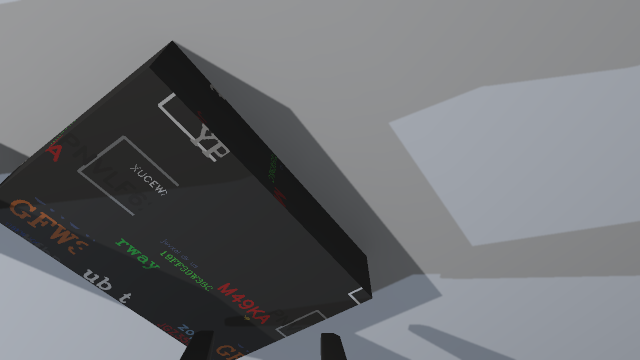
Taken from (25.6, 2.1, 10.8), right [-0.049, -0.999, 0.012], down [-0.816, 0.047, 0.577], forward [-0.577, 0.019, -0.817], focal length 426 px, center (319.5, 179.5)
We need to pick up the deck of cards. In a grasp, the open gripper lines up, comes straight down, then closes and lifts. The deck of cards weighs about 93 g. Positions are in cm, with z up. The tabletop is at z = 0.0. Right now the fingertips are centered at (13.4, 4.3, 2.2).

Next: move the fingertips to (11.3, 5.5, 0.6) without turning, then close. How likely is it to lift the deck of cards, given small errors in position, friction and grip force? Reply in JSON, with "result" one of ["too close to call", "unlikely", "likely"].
{"result": "unlikely"}

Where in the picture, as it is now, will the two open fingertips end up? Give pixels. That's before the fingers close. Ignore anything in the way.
(202, 330) and (293, 332)

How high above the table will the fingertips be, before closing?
0.6 cm

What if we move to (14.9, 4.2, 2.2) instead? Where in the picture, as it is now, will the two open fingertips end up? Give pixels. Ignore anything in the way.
(209, 304) and (322, 307)

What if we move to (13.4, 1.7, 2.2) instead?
(293, 330) and (399, 333)
